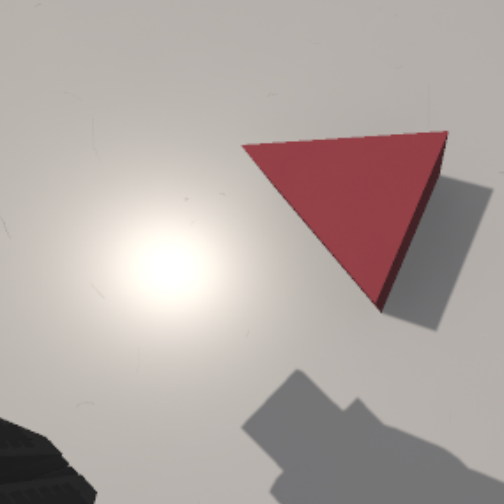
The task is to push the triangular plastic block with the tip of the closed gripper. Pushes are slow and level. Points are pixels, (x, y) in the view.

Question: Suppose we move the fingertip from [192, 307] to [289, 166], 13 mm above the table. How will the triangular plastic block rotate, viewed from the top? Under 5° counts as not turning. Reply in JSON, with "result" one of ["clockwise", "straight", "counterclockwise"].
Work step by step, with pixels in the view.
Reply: In the view, it goes mostly up.
The center of mass is at [360, 209]. Projected to the push's height, it's at [362, 215].
The push's line passes left of the center of mass.
Pushing up, left of the center of mass, turns it clockwise.
Answer: {"result": "clockwise"}
